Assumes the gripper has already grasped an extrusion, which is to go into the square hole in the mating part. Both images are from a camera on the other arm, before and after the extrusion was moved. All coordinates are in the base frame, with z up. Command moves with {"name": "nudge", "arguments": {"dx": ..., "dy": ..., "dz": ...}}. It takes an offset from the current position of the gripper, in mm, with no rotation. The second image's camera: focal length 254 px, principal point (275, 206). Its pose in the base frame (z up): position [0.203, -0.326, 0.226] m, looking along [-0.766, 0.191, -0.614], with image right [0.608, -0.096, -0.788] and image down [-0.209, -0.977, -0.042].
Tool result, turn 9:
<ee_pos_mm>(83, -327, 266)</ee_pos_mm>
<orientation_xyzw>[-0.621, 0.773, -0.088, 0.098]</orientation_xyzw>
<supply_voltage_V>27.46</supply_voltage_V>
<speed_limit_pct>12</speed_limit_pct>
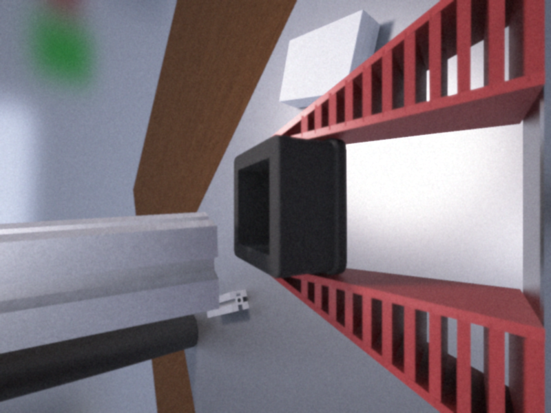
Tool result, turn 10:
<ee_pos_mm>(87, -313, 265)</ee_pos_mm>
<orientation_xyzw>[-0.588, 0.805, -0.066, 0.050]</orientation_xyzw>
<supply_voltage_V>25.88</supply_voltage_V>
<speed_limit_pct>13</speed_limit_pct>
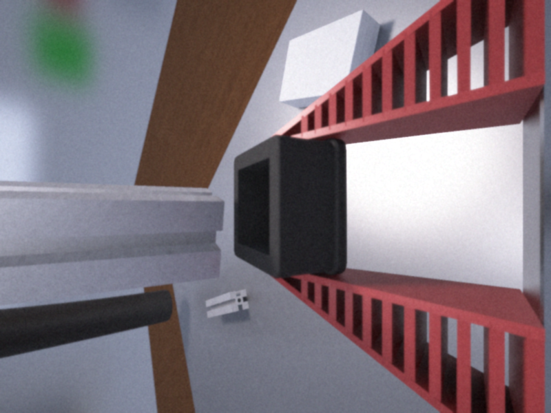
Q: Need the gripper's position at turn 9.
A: (83, -327, 266)

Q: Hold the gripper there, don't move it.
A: {"name": "nudge", "arguments": {"dx": 0, "dy": 0, "dz": 0}}
